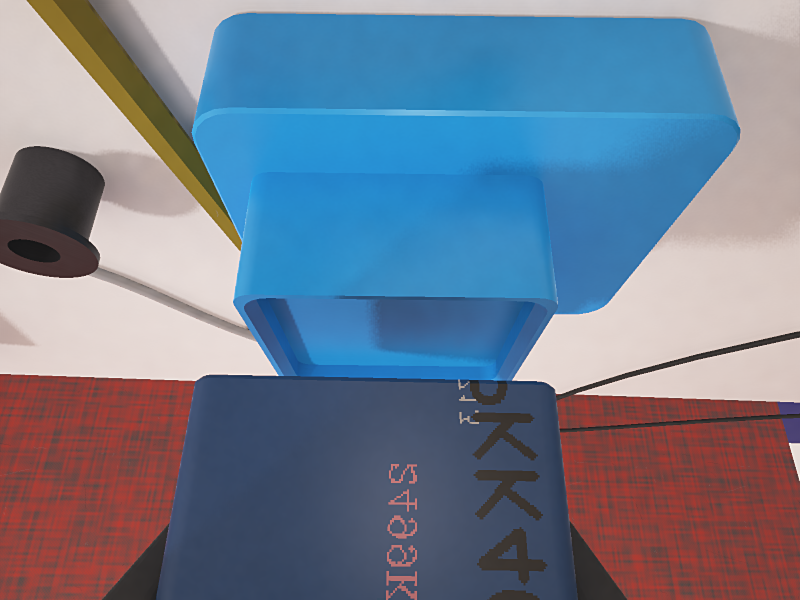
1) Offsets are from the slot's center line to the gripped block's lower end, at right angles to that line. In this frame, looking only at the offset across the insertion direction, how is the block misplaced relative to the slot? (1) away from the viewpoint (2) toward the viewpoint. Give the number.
2
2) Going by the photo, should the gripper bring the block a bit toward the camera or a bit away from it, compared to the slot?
A bit away from the camera, 16.7 mm.
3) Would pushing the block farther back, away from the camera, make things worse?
No
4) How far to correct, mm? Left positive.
-3.1 mm
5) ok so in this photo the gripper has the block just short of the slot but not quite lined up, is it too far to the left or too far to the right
too far to the left
